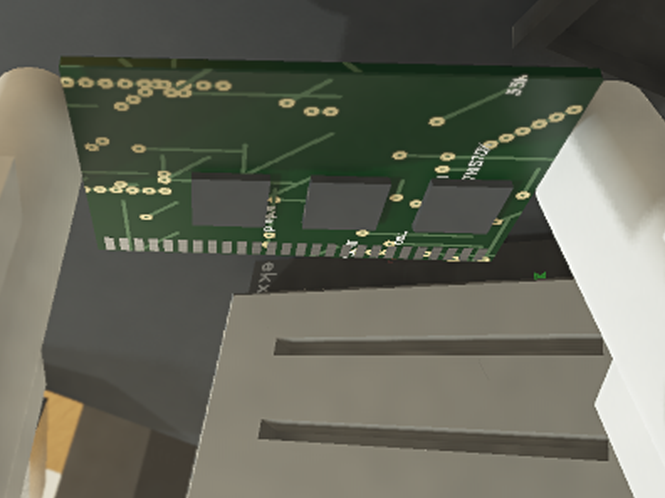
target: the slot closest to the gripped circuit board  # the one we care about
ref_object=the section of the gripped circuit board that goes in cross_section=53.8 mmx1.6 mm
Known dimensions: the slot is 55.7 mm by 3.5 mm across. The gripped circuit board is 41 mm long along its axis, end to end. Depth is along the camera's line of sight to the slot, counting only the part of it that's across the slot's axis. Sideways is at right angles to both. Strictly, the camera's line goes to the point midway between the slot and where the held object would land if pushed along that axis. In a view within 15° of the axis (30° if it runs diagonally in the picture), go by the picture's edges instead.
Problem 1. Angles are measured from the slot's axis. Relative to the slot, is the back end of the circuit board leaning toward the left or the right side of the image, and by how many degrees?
Toward the right side, 22 degrees
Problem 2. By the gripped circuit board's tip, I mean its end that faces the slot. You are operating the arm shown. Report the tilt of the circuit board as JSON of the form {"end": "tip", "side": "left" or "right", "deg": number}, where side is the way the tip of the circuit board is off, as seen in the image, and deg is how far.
{"end": "tip", "side": "left", "deg": 22}
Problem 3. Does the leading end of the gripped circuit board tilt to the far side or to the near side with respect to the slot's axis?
Far side
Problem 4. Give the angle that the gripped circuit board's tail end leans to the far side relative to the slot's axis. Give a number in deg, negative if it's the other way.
-24
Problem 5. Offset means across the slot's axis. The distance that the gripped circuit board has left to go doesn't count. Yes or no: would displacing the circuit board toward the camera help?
No
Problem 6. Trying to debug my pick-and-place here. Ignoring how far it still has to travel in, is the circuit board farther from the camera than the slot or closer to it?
Closer
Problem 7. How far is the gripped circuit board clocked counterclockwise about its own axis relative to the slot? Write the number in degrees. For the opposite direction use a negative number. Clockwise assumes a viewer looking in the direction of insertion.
11
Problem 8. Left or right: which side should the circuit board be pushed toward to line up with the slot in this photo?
right
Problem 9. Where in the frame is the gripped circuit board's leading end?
(292, 251)
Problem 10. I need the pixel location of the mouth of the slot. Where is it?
(420, 345)
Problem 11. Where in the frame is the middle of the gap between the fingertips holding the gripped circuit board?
(310, 141)
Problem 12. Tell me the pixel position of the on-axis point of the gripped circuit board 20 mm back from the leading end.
(307, 175)
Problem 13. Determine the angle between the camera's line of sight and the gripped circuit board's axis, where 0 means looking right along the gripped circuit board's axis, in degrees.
27
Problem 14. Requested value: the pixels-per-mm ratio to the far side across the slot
5.5
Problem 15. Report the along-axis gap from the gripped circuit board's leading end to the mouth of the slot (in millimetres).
39.0
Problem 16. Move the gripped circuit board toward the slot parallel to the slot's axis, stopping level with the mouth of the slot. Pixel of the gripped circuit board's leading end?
(400, 368)
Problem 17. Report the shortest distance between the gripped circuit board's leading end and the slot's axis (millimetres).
5.1
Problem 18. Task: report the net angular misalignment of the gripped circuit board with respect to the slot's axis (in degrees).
32
